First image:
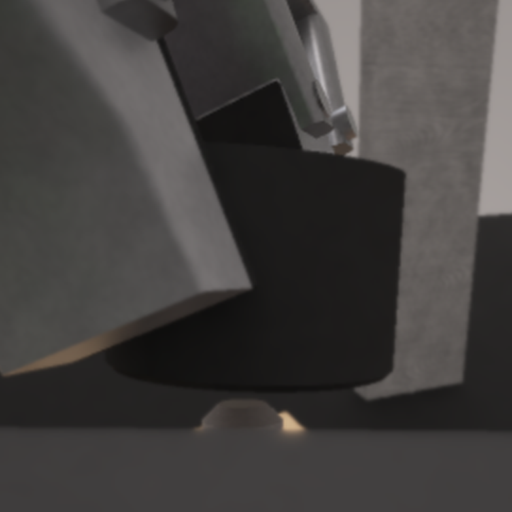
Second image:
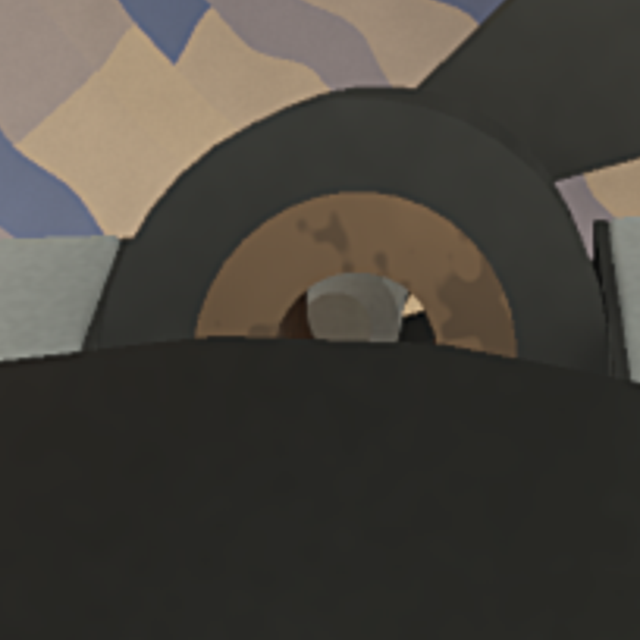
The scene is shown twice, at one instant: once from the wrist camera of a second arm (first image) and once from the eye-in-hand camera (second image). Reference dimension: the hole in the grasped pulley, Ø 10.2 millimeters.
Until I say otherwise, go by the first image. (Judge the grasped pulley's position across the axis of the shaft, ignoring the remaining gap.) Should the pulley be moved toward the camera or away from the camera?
away from the camera
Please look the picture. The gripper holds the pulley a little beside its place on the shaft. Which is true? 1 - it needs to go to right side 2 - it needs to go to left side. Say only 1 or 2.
2
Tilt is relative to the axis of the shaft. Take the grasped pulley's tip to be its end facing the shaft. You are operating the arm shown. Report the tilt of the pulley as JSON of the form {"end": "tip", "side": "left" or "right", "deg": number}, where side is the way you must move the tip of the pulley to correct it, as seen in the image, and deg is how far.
{"end": "tip", "side": "right", "deg": 2.3}
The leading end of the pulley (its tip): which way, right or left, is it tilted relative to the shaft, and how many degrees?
Left, 2.3°
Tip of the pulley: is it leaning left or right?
Left.
